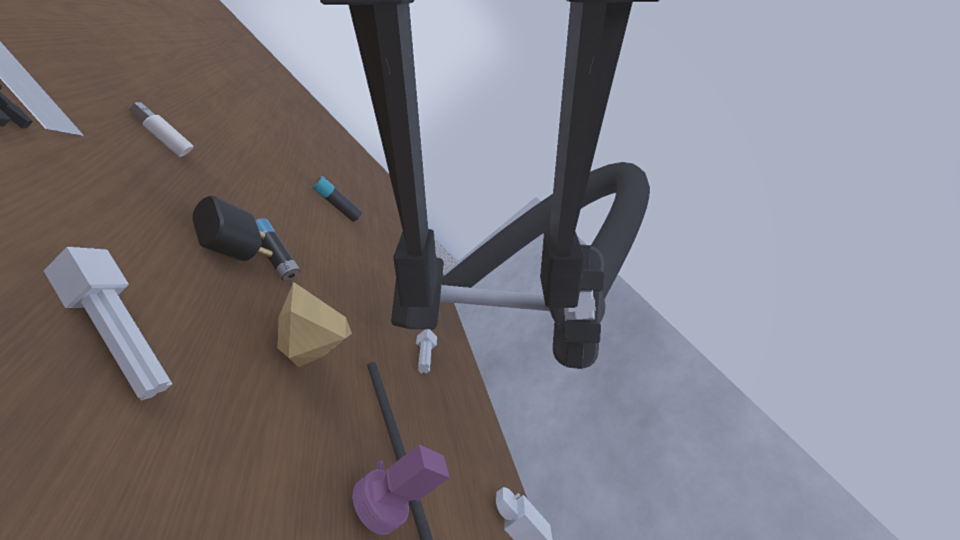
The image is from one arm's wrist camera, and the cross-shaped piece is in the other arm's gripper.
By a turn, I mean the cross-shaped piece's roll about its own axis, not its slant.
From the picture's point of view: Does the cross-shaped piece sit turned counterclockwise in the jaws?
yes
